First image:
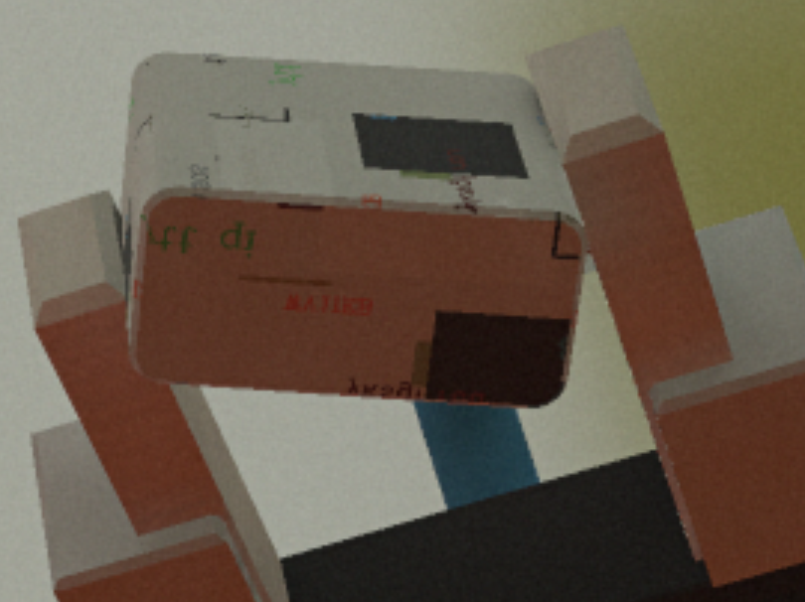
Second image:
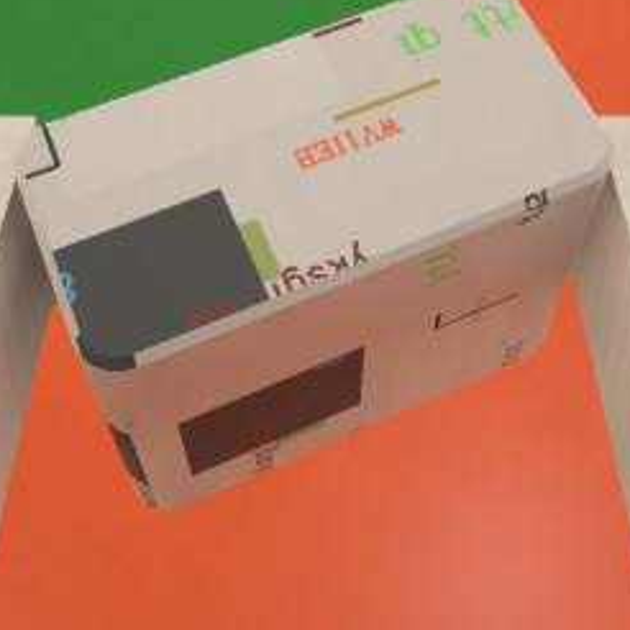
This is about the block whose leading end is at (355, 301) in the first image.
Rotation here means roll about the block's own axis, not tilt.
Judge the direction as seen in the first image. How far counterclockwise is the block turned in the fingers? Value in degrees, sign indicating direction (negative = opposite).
-24
